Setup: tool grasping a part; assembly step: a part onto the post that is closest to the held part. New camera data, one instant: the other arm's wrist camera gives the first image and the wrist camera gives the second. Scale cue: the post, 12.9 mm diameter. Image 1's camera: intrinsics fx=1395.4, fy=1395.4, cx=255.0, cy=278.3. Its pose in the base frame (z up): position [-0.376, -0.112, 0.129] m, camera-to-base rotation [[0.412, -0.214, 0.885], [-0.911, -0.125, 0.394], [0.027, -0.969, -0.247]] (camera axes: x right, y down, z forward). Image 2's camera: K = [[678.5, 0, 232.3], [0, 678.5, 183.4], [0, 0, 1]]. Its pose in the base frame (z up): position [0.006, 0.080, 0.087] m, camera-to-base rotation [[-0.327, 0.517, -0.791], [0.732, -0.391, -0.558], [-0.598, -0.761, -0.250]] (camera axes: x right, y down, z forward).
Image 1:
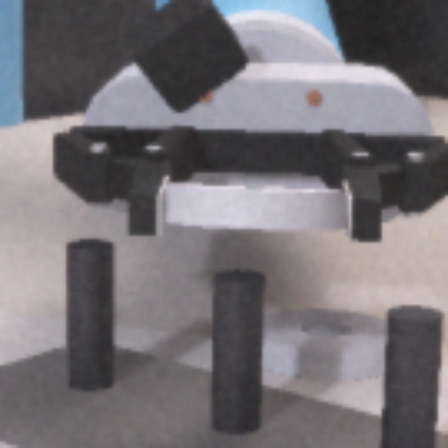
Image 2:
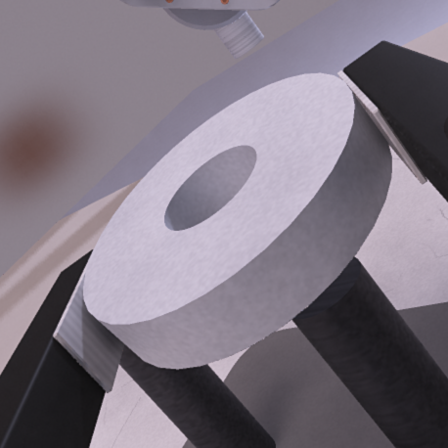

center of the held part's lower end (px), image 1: (254, 225)
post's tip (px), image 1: (239, 275)
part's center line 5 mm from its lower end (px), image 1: (255, 205)
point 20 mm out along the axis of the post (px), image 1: (241, 197)
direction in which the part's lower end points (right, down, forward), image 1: [-0.04, 1.00, 0.08]
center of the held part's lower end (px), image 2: (249, 231)
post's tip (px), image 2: (322, 286)
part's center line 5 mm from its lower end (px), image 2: (228, 207)
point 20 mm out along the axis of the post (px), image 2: (239, 180)
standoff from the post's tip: 13 mm
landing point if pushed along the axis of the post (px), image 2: (303, 298)
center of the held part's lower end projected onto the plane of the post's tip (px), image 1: (252, 276)

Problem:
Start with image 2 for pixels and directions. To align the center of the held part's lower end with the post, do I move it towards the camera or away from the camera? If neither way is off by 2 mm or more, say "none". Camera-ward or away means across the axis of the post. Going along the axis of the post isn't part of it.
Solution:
none

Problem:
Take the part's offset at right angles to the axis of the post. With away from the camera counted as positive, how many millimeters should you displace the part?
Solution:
-1 mm

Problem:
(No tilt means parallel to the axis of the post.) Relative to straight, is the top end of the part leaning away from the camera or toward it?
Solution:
It leans 9 degrees toward the camera.

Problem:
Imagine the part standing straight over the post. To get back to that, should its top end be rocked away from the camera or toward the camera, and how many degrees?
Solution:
Away from the camera, 9 degrees.

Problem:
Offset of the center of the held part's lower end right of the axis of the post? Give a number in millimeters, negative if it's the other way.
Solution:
-3

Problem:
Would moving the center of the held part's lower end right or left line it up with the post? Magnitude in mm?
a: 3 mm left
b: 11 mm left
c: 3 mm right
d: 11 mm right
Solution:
c

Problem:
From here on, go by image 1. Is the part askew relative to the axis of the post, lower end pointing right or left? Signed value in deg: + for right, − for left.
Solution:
-1

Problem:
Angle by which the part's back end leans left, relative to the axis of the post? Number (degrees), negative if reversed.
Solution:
-1
